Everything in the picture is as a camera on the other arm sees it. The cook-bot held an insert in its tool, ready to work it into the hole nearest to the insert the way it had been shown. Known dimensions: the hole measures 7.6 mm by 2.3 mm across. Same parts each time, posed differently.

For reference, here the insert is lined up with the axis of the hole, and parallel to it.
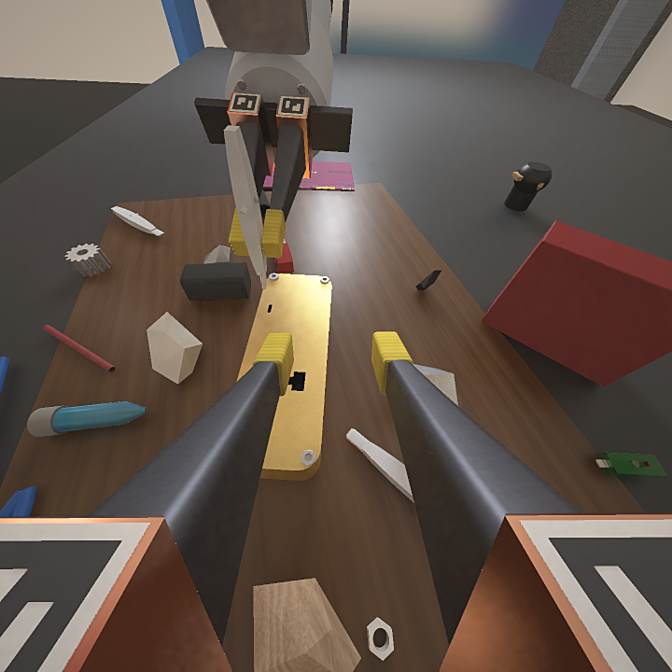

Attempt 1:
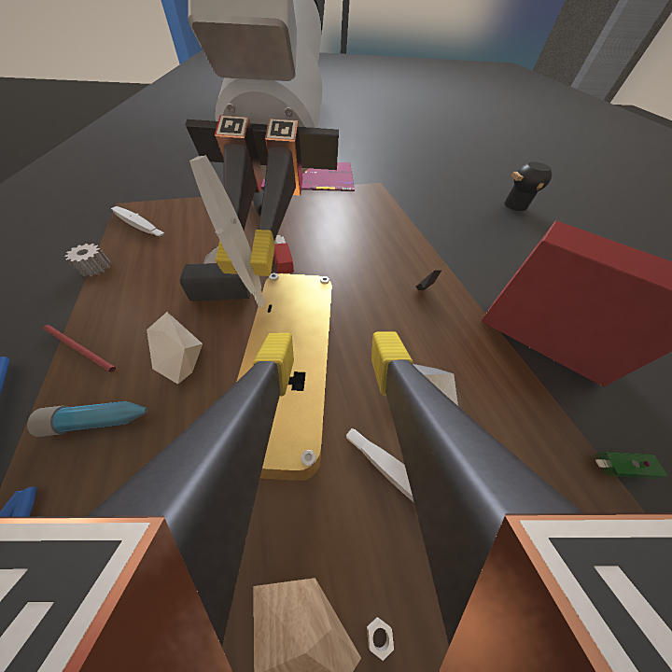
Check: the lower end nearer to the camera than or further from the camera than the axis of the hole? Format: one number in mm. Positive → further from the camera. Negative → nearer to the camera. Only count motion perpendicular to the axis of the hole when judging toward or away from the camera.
-5.7
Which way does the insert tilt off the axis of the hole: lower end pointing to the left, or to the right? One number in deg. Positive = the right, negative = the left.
8.5
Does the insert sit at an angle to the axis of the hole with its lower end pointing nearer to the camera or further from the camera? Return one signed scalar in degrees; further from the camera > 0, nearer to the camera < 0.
-8.7
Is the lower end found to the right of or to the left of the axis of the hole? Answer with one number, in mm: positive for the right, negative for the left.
-4.0
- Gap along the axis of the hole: 10.4 mm

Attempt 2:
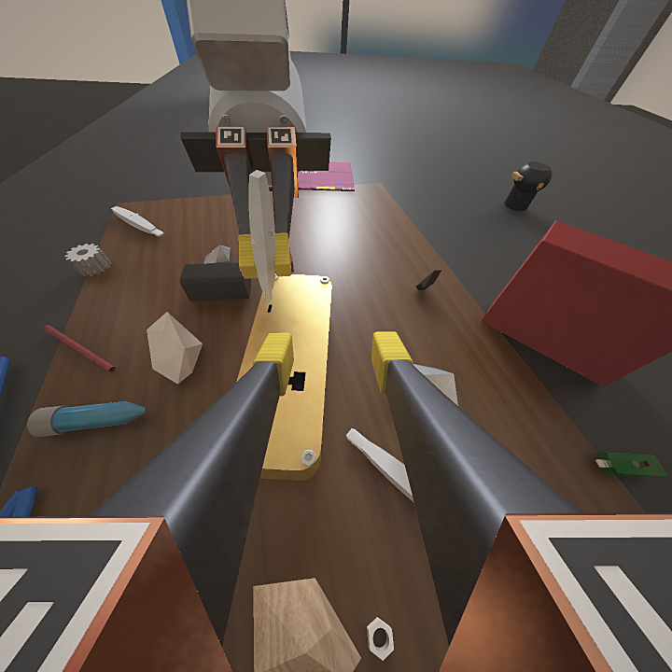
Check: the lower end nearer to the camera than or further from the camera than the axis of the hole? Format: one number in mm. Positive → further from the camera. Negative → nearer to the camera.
1.6
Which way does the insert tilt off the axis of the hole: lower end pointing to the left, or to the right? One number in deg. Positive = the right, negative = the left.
-4.4
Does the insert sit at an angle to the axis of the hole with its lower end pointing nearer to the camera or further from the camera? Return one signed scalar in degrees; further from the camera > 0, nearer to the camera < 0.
3.0
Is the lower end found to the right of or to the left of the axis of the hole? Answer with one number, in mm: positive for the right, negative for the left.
0.5
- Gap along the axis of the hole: 4.8 mm

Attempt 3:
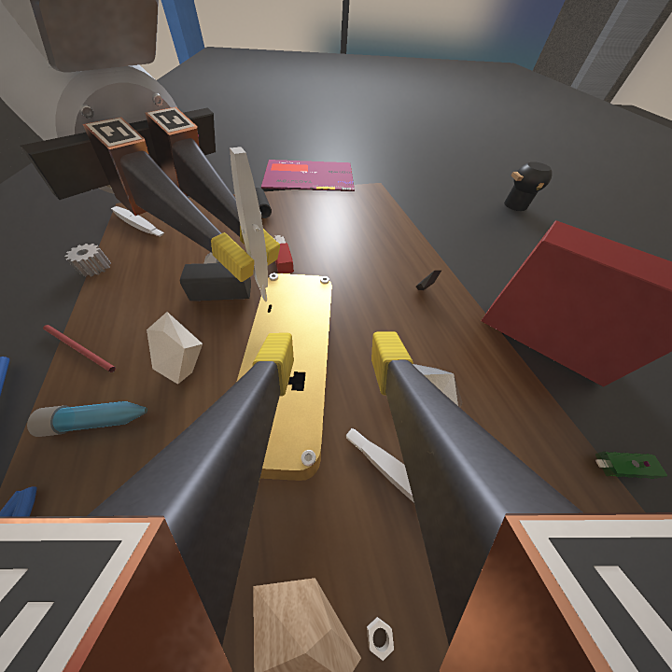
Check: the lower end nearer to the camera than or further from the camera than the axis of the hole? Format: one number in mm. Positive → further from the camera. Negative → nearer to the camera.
-5.0
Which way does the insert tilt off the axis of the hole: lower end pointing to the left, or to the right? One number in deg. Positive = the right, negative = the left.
-1.7
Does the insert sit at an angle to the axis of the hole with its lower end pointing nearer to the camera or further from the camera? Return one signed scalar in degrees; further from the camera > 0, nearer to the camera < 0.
0.7
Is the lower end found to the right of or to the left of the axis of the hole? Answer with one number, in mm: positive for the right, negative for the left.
-1.9
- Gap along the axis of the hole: 14.4 mm
